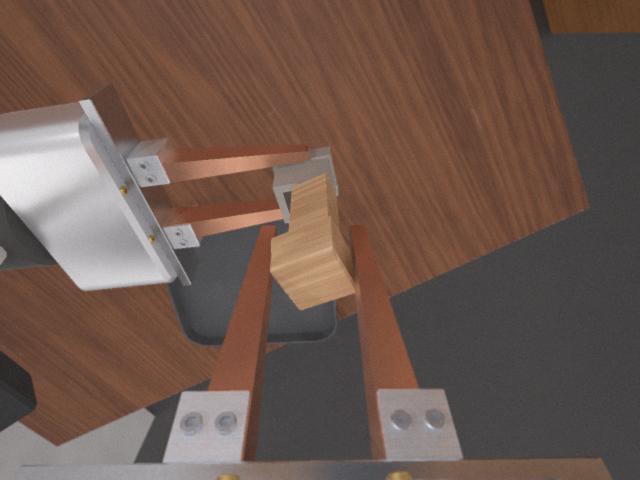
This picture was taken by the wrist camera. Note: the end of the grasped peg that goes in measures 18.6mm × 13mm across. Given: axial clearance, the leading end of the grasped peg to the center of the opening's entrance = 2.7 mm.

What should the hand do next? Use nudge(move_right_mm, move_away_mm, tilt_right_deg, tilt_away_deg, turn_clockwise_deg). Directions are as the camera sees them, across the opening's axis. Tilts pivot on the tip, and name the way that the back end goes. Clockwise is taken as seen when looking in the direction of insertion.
nudge(-4.2, 8.5, 0, 0, 13)
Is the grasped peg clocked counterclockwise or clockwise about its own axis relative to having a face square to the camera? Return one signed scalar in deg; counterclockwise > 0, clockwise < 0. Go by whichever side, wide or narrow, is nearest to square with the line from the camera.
26
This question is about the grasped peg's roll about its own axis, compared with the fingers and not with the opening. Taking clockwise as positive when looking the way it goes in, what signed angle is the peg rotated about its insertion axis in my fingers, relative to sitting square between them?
-26°
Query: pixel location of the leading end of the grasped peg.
(314, 190)
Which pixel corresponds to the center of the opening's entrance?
(306, 201)
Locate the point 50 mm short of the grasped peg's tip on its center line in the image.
(314, 258)
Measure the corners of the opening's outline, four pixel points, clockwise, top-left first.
(282, 192), (322, 185), (328, 209), (290, 216)
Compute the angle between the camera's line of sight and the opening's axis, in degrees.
35 degrees
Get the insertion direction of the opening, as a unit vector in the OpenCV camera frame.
[-0.02, -0.65, 0.76]
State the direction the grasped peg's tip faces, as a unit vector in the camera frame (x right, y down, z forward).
[-0.02, -0.65, 0.76]
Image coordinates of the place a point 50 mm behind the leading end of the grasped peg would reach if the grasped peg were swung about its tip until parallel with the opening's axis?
(314, 258)
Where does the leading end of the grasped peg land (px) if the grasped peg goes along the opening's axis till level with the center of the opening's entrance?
(314, 187)
